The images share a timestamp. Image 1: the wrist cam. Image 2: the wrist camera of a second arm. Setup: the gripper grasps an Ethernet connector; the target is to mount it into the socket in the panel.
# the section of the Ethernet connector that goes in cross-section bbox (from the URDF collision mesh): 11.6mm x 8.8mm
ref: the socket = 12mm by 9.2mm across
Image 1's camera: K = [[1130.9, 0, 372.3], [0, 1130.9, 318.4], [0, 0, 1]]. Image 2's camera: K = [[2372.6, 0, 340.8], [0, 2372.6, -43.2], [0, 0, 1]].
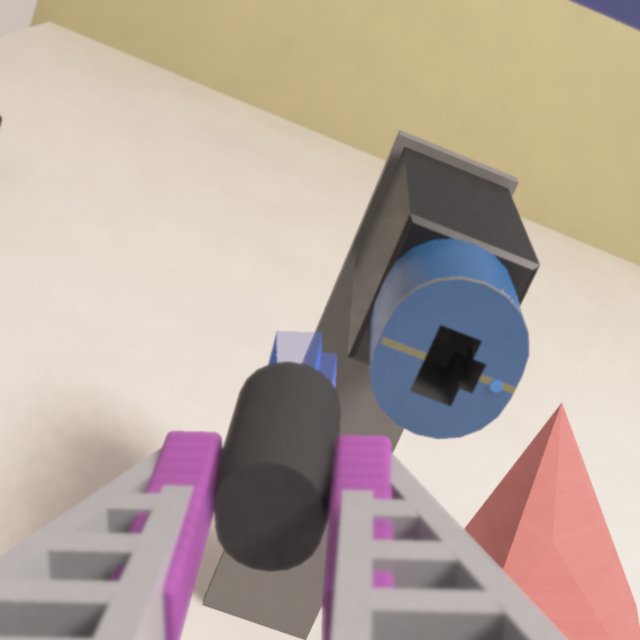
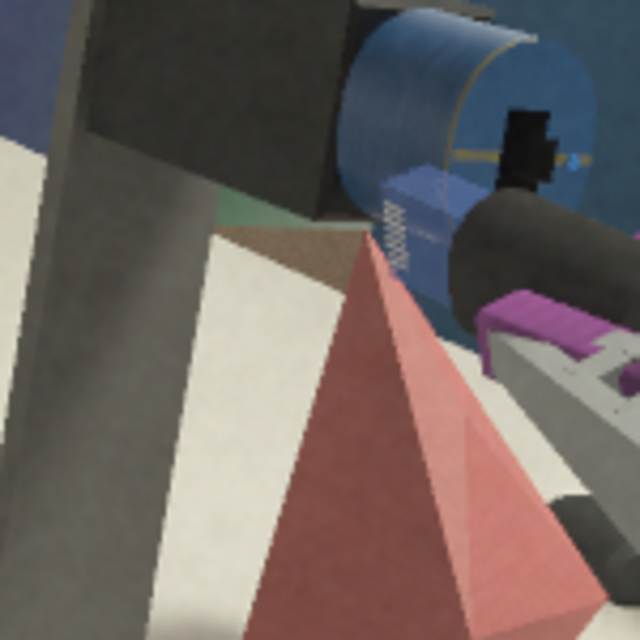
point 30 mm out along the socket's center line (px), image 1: (457, 458)
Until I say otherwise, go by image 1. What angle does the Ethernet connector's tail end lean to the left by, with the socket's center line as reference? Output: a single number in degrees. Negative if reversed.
1
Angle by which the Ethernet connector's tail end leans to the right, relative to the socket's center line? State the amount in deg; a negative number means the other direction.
-1
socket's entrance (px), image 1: (445, 366)
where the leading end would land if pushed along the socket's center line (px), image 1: (301, 351)
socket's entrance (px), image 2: (521, 159)
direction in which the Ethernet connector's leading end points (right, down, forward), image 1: [0.03, -0.40, 0.92]
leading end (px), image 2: (406, 220)
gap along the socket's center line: 0.6 cm
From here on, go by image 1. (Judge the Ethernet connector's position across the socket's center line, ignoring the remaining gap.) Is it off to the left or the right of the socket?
left
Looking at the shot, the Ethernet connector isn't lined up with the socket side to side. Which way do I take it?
Right
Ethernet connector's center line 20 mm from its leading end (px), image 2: (527, 276)
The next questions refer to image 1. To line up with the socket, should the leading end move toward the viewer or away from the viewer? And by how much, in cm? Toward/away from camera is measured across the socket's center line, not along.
0.2 cm away
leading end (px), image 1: (299, 366)
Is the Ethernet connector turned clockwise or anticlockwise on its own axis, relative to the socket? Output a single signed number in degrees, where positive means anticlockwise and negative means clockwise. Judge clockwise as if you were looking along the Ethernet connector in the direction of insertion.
21
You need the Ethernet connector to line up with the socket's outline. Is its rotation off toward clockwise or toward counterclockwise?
It's off toward counterclockwise.
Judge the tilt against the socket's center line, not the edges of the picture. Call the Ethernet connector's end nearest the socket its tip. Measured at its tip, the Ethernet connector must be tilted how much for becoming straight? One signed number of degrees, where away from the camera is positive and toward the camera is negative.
+3°
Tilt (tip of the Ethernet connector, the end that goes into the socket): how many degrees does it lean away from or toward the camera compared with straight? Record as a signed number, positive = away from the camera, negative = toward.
-3°
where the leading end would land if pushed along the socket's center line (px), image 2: (374, 208)
